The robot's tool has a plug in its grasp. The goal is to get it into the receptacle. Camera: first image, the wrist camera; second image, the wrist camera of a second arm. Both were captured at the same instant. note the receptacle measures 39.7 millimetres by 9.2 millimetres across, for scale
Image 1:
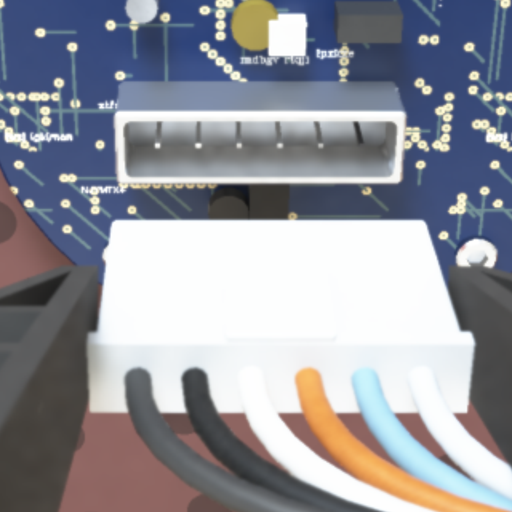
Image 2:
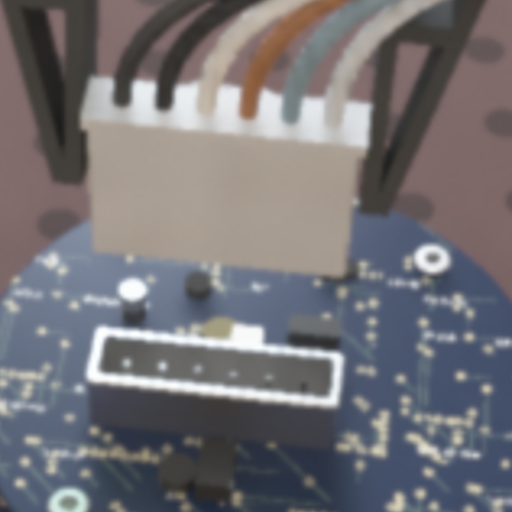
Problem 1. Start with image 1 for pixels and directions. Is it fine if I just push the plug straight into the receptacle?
Yes. It's lined up and straight, so slide it straight in.
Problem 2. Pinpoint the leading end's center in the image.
(268, 248)
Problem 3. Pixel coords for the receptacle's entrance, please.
(260, 149)
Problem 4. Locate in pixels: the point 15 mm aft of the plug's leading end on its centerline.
(274, 315)
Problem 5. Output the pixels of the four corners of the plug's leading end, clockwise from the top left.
(111, 219), (426, 219), (421, 277), (113, 277)
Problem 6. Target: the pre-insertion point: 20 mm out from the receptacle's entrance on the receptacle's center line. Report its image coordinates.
(265, 216)
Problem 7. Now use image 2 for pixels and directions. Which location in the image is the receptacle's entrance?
(215, 366)
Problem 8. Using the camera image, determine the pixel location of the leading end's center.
(220, 246)
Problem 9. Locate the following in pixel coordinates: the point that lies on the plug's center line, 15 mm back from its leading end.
(223, 173)
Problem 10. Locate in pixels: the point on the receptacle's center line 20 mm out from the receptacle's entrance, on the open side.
(219, 283)
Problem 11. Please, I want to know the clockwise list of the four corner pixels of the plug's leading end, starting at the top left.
(100, 213), (348, 239), (344, 279), (91, 252)
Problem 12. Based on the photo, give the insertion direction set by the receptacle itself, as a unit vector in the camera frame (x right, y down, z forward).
[-0.02, 0.59, 0.81]
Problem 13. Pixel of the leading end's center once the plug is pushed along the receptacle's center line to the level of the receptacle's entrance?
(215, 366)
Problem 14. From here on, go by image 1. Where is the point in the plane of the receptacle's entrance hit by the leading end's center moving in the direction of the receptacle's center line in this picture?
(259, 149)
